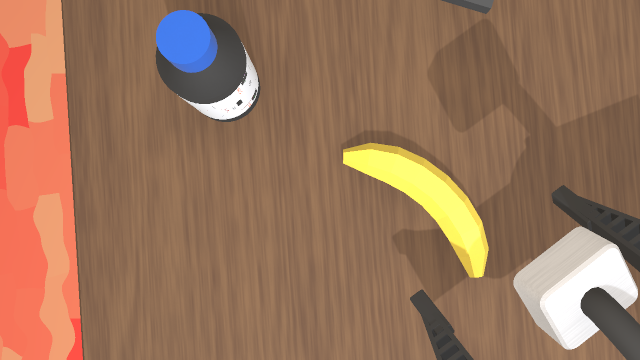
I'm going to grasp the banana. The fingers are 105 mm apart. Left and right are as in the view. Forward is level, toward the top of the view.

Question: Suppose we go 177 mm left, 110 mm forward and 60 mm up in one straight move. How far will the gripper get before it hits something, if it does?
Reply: All the way
